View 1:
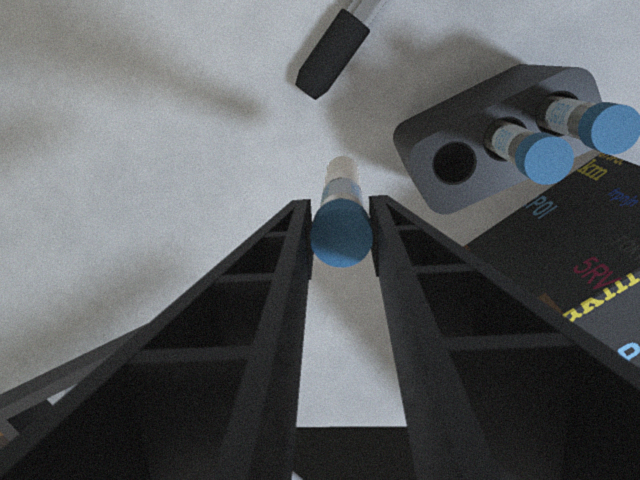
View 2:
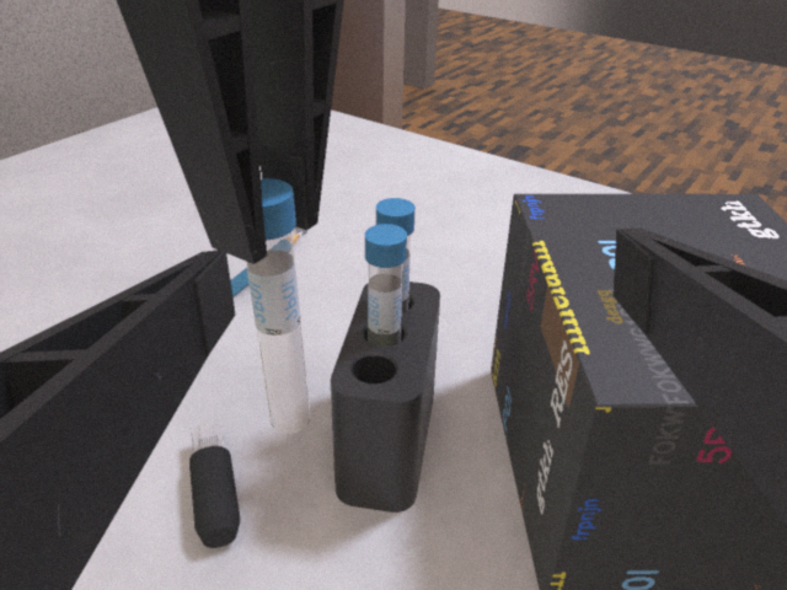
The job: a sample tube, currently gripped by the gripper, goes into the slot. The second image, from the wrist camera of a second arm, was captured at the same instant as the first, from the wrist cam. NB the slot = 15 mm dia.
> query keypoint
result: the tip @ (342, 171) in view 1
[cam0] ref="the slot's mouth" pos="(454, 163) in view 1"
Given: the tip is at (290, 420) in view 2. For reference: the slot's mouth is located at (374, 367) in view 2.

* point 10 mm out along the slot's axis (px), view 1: (460, 169)
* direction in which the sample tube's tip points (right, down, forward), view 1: [0.04, -0.33, 0.94]

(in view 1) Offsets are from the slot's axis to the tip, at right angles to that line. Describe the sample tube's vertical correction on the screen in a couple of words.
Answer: Move it up
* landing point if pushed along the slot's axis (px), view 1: (342, 166)

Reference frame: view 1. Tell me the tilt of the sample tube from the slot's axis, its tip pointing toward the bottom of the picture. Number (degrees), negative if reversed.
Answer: 0
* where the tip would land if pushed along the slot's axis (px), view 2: (292, 442)
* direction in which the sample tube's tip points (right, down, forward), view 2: [0.00, 0.81, 0.58]
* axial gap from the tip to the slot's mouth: 9.3 mm
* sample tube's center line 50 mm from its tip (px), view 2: (272, 279)

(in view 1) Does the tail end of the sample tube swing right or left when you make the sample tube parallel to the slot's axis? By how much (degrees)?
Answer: right, 1 degree

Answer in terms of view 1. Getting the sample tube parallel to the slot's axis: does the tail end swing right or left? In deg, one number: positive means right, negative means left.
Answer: 1
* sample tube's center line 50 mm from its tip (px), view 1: (341, 209)
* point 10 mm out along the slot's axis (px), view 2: (374, 345)

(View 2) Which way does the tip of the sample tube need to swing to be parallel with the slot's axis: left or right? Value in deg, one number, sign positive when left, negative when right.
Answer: 1
